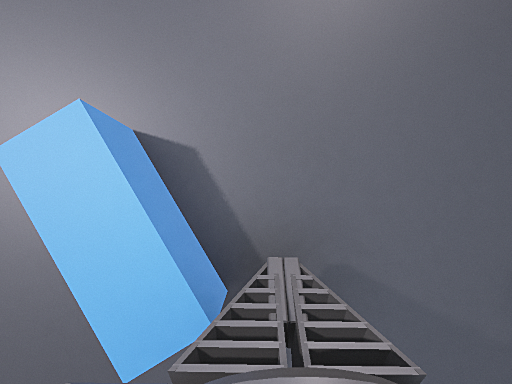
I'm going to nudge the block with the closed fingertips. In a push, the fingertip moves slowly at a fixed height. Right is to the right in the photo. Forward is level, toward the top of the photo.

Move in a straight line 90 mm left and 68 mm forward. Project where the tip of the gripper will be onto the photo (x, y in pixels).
(73, 112)

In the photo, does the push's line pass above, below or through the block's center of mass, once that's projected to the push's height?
Above it

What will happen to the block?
It slides, and turns counterclockwise by about 10° (seen from above).
